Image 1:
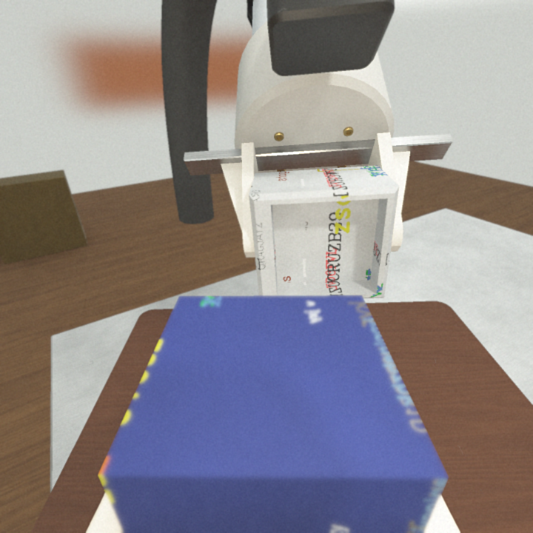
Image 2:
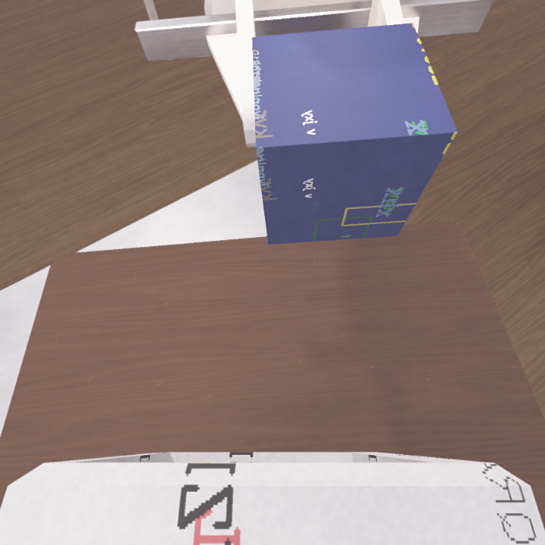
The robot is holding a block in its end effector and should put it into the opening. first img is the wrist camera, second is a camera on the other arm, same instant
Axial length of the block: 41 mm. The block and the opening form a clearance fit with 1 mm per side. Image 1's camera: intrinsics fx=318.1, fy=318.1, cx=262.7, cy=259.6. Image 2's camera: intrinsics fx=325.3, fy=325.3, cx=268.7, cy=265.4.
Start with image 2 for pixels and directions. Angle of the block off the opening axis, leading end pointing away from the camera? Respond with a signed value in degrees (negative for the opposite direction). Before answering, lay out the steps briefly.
Leading end at (341, 201)
30 mm back along its center line: (328, 124)
If it were straight, that would be at (331, 128)
The difference has a component of 4.3 px toward the camera
At about 2.66 px/mm, that's 4.3 / 2.66 = 1.6 mm
Its back end leans asin(1.6 / 30) = 3° that way, so its leading end points away from the camera
Answer: 3
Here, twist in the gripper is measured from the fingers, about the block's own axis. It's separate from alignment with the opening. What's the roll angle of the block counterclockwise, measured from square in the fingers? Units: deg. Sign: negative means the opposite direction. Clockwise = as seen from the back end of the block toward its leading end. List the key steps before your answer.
Across its leading end, its midline runs from (263, 206) to (421, 195)
Square in the fingers, that would run from (263, 206) to (421, 195)
So it's rolled about 0°
Answer: 0
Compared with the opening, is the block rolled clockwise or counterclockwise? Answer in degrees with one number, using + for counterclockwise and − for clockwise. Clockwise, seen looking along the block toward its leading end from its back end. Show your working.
Across its leading end, its midline runs from (263, 206) to (421, 195)
Matched to the opening, that would run from (263, 204) to (419, 198)
So it's rolled about 3° clockwise
Answer: -3
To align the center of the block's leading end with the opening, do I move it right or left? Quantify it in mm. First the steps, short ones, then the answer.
Leading end at (341, 201), opening at (258, 455)
Gap along the axis ≈ 61.0 mm
Pushed straight in, it lands at (375, 455)
Its miss has a component of 117.8 px right
Scale that way ≈ 5.36 px/mm
Offset = 117.8 / 5.36 = 22.0 mm
Answer: left, 22.0 mm
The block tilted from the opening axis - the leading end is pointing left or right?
right
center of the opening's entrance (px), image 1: (327, 252)
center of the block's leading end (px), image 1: (270, 363)
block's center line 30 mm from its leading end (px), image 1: (271, 483)
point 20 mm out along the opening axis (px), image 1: (333, 277)
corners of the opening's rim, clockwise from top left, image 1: (270, 204), (387, 198), (376, 294), (277, 296)
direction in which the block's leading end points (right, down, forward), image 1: [0.02, -0.45, 0.89]
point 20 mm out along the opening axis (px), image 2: (259, 349)
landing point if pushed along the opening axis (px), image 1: (275, 254)
